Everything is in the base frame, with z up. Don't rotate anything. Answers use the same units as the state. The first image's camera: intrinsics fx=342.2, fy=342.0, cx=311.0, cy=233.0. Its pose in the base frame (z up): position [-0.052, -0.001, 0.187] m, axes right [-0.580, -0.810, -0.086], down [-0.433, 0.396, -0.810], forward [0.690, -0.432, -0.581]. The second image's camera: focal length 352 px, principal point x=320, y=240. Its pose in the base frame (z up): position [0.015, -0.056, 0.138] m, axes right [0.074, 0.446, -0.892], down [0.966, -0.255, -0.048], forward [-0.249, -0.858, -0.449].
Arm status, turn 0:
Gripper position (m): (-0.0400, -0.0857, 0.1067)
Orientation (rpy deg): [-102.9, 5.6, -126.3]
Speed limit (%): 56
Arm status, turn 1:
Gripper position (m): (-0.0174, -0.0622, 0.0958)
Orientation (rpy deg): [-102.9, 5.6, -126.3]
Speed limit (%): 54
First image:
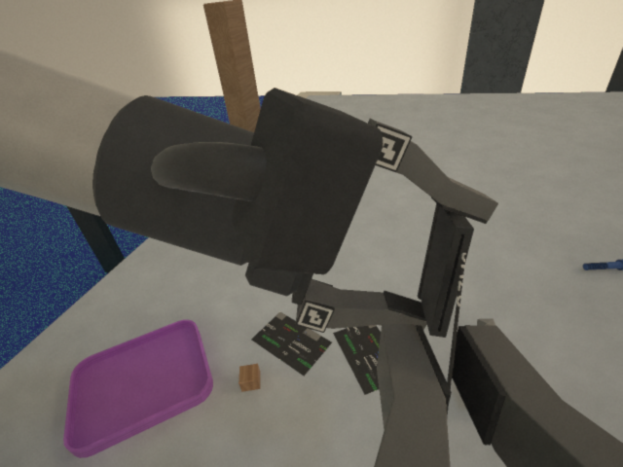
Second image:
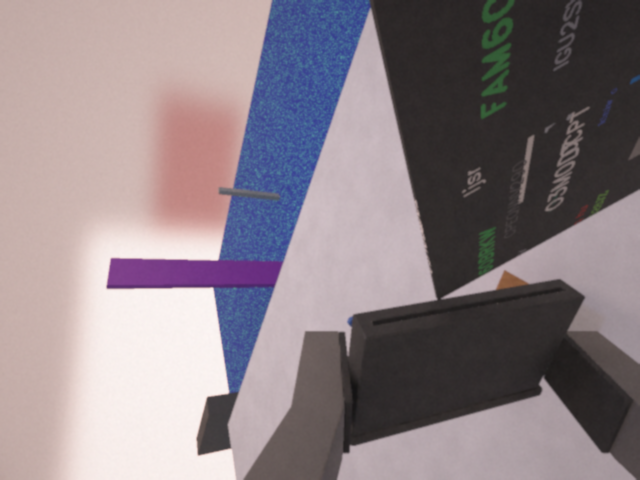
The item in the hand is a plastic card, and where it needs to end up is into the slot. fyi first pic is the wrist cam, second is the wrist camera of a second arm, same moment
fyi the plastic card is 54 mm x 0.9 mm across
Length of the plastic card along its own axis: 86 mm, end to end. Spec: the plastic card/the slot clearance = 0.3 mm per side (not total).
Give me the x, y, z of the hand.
(-0.0174, -0.0622, 0.0958)
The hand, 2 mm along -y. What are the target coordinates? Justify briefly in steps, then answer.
Now at (-0.0174, -0.0622, 0.0958)
Move by (0.0000, -0.0020, 0.0000)
x: -0.0174 + 0.0000 = -0.0174
y: -0.0622 - 0.0020 = -0.0642
z: 0.0958 + 0.0000 = 0.0958
Final answer: (-0.0174, -0.0642, 0.0958)
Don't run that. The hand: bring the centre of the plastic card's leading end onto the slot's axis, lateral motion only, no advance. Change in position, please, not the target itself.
(0.0029, -0.0020, 0.0143)
